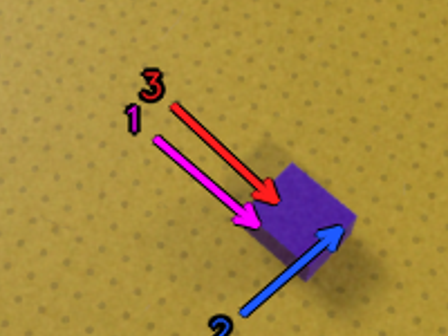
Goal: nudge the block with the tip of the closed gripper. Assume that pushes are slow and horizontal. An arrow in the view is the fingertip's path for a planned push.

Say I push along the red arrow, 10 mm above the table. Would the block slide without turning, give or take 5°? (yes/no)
yes
